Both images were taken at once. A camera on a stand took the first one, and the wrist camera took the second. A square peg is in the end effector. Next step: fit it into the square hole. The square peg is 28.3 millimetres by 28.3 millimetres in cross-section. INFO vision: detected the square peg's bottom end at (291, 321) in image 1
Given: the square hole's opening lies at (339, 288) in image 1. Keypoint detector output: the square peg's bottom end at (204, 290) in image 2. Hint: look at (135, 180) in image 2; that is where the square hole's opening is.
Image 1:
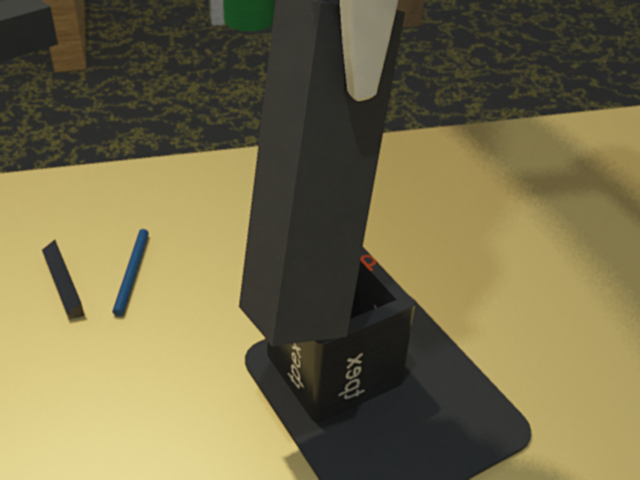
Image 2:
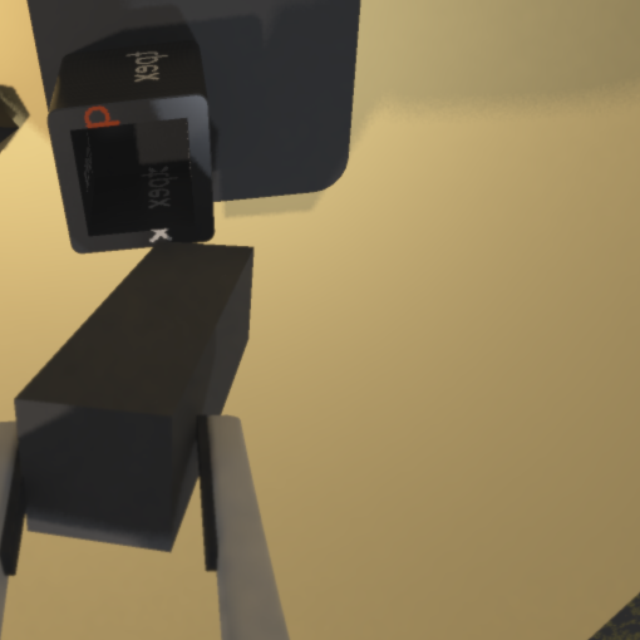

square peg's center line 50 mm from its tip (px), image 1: (312, 185)
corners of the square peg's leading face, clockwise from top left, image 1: (238, 307), (308, 299), (346, 336), (272, 346)
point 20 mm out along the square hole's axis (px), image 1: (341, 249)
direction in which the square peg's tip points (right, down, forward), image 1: [-0.15, 0.92, 0.36]
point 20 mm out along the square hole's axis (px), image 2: (134, 213)
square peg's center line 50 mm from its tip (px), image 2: (167, 354)
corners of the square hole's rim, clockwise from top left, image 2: (69, 130), (187, 117), (195, 226), (88, 236)
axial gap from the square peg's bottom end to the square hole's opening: 13 mm
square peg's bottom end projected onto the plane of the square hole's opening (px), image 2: (202, 268)
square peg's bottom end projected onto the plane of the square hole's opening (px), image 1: (291, 346)
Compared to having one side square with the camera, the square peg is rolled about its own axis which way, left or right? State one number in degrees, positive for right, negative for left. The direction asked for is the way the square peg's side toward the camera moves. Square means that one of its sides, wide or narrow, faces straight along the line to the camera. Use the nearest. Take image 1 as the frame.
+30.3
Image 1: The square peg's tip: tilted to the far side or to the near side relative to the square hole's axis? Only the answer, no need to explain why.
near side
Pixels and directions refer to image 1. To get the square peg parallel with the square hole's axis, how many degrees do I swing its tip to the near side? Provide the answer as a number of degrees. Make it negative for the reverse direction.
-19.0
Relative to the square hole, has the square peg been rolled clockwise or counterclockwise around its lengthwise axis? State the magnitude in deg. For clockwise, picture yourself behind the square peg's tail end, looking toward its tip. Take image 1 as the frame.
clockwise, 3.7°
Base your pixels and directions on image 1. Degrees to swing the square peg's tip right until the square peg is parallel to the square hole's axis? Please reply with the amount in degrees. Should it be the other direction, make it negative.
+6.3
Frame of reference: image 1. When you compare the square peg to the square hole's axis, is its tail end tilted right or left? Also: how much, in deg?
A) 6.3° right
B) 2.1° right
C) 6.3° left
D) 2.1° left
A
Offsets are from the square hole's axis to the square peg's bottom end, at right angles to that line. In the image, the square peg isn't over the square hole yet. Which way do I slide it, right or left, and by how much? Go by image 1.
Right, 17 mm
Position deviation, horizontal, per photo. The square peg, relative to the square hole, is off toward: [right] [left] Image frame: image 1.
Left
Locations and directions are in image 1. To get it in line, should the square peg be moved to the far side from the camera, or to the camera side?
To the far side from the camera, 31 mm.
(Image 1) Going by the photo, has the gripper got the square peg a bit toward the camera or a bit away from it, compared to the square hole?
A bit toward the camera, 31 mm.
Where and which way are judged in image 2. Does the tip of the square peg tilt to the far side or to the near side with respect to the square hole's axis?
far side
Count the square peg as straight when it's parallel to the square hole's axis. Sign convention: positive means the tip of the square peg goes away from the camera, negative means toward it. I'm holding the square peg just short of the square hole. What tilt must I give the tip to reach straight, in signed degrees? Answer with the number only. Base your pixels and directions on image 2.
-15.1
